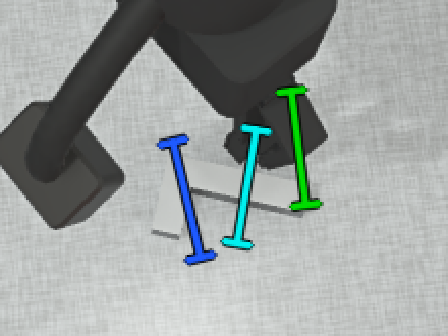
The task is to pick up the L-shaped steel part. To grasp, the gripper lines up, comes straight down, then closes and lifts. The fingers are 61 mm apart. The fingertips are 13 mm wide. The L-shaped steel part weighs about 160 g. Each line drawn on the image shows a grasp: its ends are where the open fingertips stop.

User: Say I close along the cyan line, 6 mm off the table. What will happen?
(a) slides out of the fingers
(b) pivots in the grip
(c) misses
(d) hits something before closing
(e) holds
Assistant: e
